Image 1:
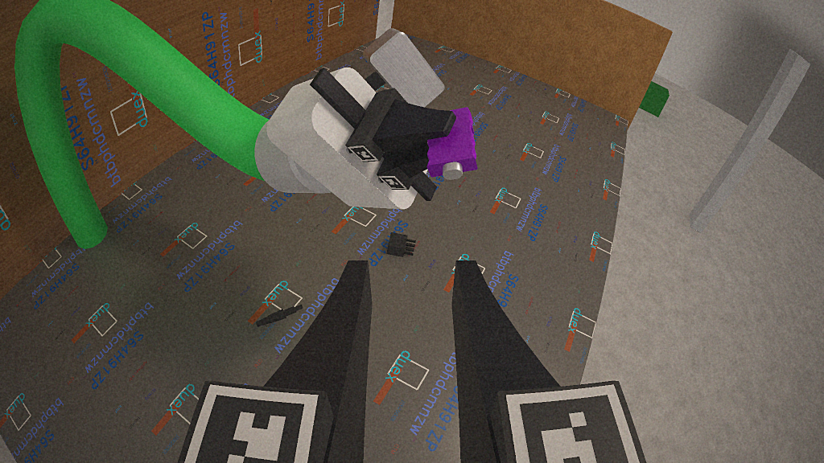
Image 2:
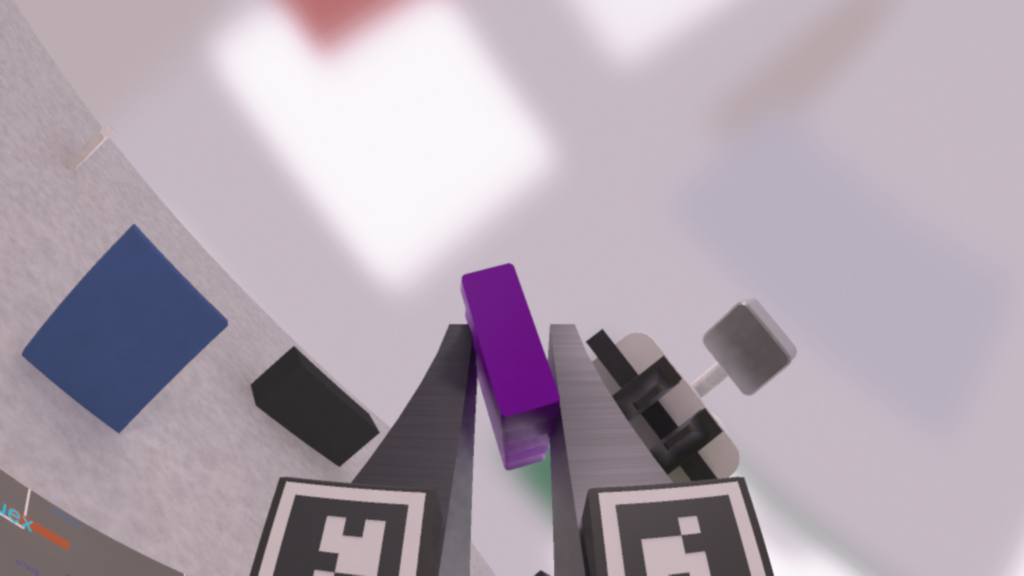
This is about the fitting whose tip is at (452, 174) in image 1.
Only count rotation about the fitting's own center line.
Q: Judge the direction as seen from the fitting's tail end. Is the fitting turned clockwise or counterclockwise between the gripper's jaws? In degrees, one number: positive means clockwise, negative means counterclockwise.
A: -17
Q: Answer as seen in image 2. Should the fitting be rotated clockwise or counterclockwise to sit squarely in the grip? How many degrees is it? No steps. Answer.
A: 17 degrees clockwise
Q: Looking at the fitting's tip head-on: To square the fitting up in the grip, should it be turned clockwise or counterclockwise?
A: counterclockwise
